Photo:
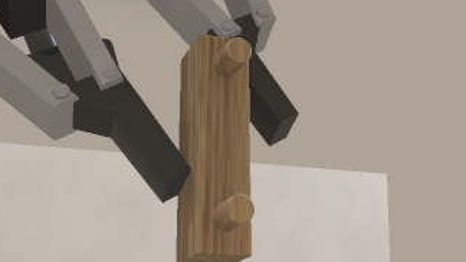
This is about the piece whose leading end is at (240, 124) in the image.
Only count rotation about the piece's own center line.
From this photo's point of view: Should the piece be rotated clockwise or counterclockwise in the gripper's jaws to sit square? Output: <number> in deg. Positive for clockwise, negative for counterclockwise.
-31
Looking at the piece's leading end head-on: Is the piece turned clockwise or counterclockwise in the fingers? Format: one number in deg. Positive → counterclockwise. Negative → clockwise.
-31
